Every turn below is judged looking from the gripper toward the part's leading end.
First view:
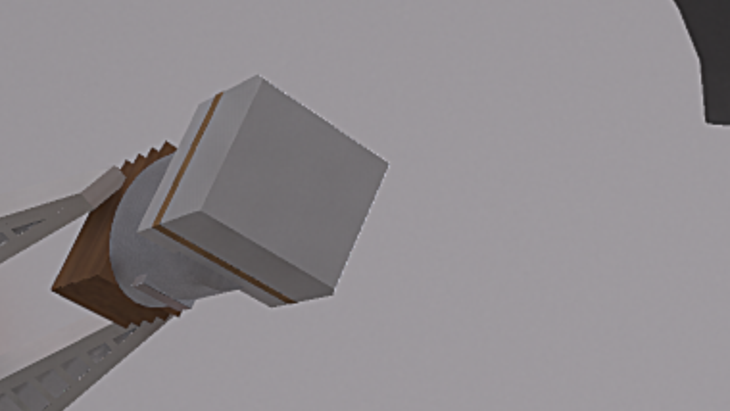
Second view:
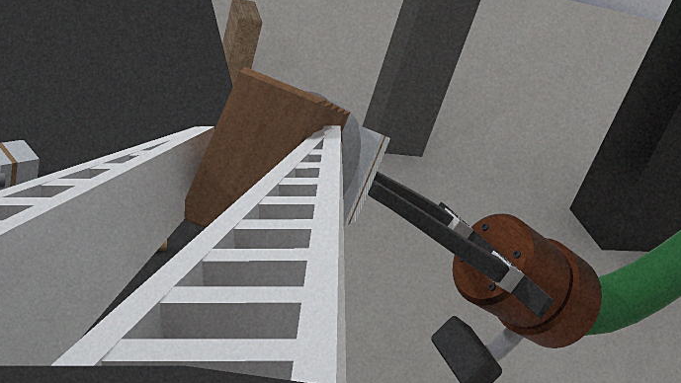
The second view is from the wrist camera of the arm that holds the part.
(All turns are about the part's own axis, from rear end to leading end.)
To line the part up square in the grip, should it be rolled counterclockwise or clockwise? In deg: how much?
22° counterclockwise

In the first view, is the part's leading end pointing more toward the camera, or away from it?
Toward

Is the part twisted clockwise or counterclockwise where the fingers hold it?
Clockwise
